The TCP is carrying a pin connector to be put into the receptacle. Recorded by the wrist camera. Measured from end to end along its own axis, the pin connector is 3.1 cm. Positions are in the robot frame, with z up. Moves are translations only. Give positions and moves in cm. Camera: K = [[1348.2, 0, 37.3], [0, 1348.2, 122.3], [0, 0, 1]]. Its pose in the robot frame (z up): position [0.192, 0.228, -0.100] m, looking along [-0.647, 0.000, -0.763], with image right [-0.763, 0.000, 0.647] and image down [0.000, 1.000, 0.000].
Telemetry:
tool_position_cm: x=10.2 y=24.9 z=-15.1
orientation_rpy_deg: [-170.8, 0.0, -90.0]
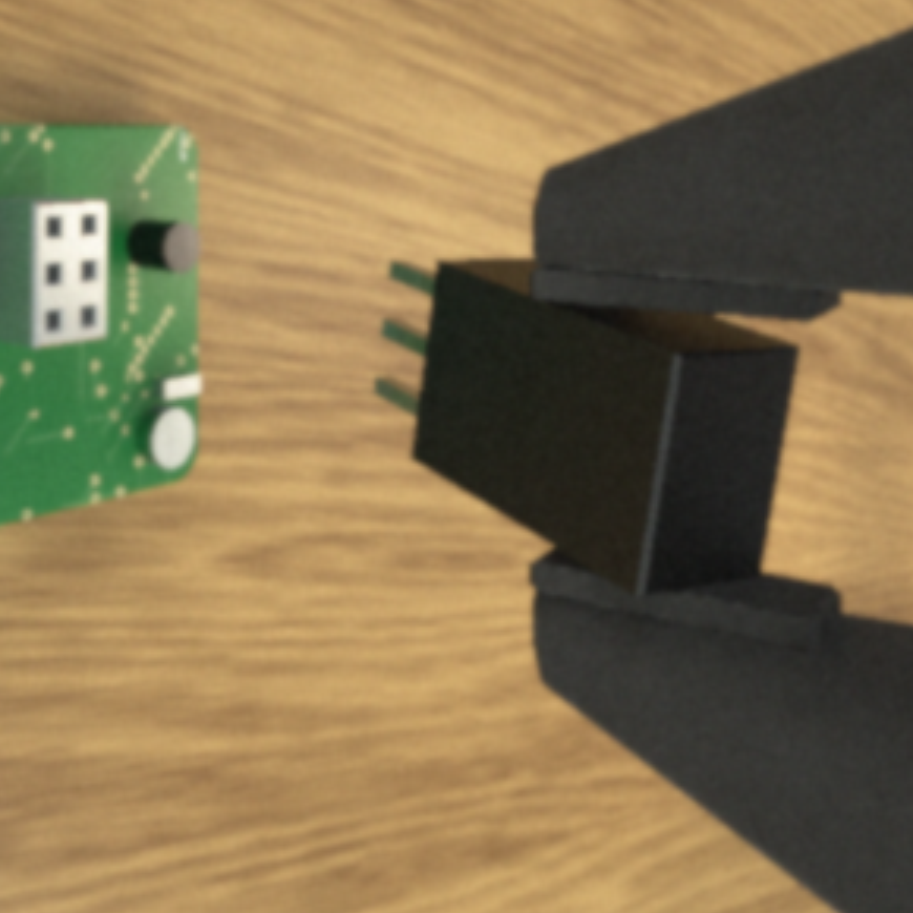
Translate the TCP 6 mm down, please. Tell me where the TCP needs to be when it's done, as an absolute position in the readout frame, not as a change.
x=10.2 y=24.9 z=-15.7
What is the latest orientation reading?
[-170.8, 0.0, -90.0]
